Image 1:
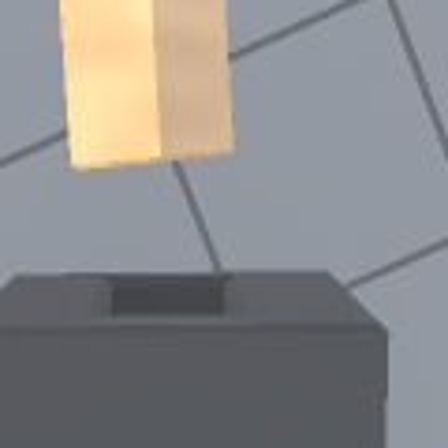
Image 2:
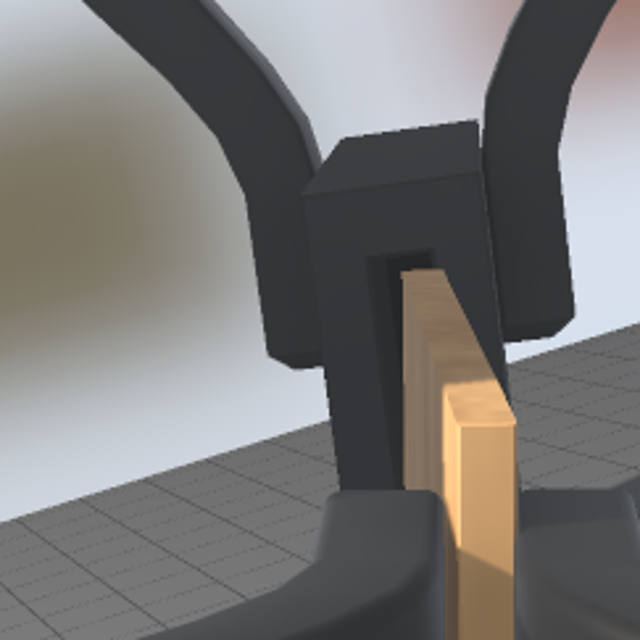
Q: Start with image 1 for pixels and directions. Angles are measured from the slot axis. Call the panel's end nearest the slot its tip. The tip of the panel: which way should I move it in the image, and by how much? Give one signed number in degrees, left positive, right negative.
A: 4°
